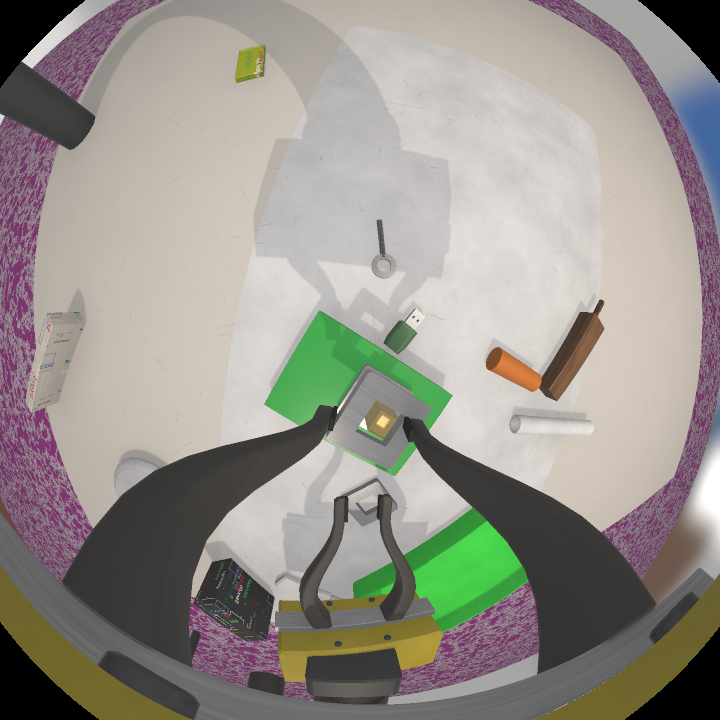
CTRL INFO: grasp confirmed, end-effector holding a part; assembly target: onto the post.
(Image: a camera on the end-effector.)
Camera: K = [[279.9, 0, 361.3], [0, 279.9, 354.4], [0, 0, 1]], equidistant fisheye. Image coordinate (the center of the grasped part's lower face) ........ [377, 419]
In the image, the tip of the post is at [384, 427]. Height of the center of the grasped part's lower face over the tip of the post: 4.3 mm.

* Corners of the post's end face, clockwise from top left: [382, 415], [398, 424], [387, 439], [371, 430]
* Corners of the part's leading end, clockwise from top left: [366, 367], [427, 404], [386, 463], [324, 433]
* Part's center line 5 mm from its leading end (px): [380, 423]
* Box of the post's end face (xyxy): [371, 415, 398, 439]
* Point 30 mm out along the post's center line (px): [396, 458]
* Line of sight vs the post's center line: 24.0°
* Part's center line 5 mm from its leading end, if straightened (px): [379, 423]
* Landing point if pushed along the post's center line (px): [376, 416]

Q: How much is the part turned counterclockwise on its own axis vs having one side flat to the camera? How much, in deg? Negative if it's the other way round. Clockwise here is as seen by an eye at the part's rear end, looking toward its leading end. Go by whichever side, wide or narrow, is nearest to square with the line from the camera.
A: 25.1

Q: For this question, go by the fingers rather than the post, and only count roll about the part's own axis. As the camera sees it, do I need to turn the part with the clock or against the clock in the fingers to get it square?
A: against

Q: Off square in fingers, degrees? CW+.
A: +23.8°

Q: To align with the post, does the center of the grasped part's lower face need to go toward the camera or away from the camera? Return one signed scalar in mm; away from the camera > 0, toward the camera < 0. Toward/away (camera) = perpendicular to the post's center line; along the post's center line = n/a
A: 6.8

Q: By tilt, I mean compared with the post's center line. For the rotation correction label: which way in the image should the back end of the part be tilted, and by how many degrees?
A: Left, 6.2°

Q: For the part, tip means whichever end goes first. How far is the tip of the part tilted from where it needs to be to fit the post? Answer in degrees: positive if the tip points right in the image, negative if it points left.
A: -6.2°

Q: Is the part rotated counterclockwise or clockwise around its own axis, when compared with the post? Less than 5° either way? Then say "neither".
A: neither
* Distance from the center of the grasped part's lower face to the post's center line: 7.0 mm
